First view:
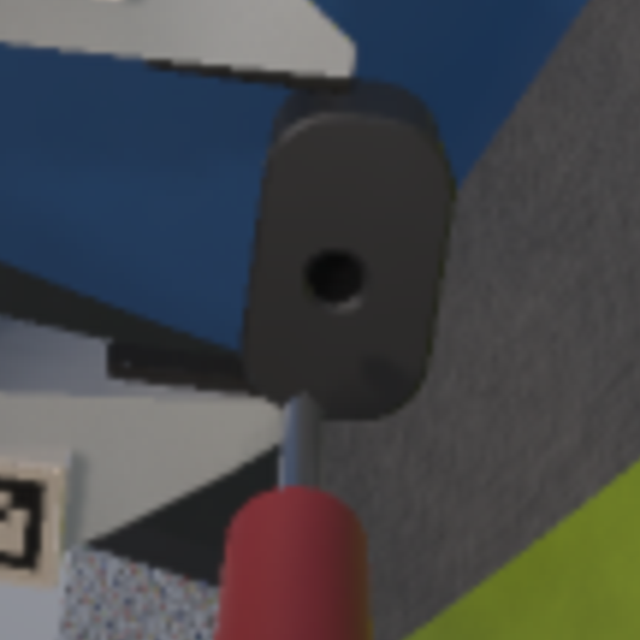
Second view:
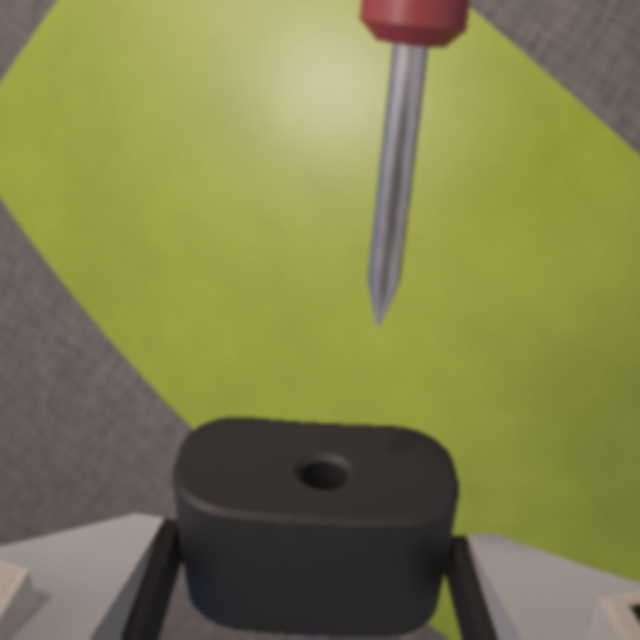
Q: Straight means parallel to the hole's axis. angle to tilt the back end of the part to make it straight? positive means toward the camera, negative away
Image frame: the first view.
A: +1.6°

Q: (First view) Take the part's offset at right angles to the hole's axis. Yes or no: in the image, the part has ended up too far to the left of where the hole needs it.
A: Yes

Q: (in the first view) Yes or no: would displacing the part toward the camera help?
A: Yes

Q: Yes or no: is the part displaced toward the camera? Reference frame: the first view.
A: No
